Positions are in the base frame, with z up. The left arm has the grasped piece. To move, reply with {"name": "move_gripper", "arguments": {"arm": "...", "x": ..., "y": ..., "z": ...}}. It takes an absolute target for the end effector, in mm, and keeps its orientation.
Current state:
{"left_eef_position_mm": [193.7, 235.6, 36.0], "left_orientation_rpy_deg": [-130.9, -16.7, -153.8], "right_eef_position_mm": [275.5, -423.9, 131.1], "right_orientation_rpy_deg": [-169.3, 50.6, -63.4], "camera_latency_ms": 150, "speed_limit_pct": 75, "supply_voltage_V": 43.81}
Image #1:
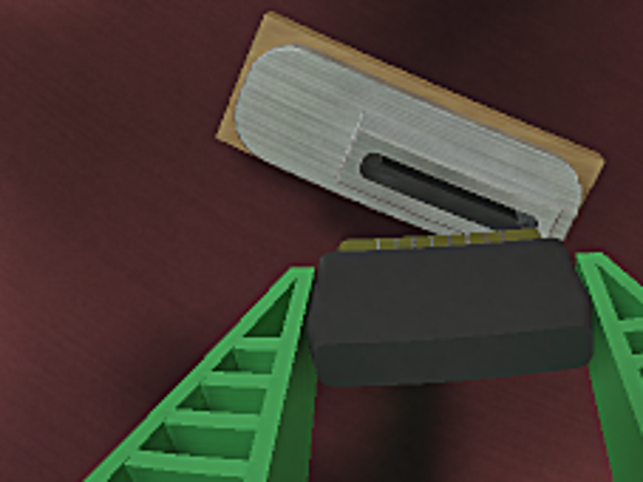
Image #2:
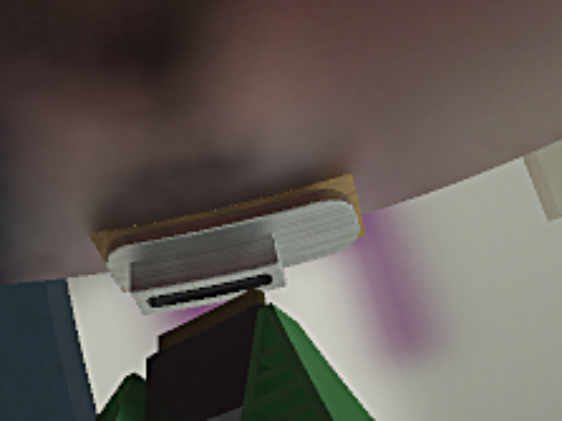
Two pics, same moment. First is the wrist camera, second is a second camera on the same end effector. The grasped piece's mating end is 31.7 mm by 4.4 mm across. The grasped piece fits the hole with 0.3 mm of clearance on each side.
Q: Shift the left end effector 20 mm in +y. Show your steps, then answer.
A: Now at [193.7, 235.6, 36.0]
Move by [0.0, 20.0, 0.0]
x: 193.7 + 0.0 = 193.7
y: 235.6 + 20.0 = 255.6
z: 36.0 + 0.0 = 36.0
Answer: {"name": "move_gripper", "arguments": {"arm": "left", "x": 193.7, "y": 255.6, "z": 36.0}}
